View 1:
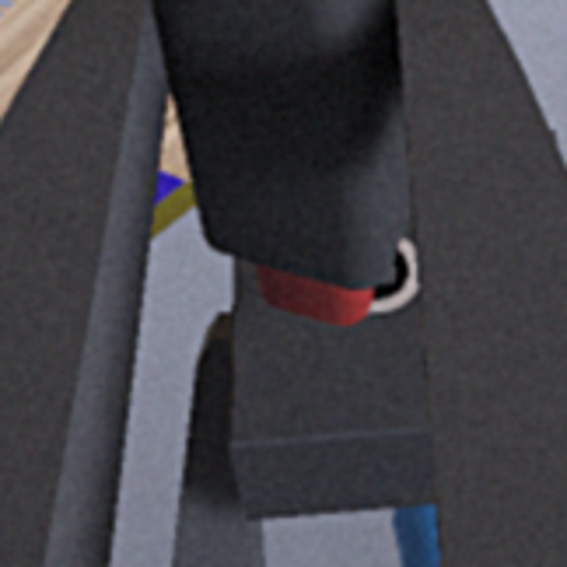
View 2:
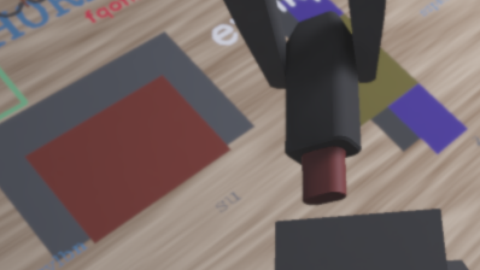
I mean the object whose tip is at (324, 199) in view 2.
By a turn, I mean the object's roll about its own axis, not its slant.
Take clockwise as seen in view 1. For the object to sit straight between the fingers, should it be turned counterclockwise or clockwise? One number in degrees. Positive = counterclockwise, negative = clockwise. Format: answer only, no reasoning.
21.7
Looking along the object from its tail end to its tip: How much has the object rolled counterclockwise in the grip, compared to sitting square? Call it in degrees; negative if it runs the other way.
-21.7
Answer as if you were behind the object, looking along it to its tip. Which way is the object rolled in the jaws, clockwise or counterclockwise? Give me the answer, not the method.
clockwise
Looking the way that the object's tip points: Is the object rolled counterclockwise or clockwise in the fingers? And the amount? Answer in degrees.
clockwise, 21.7°
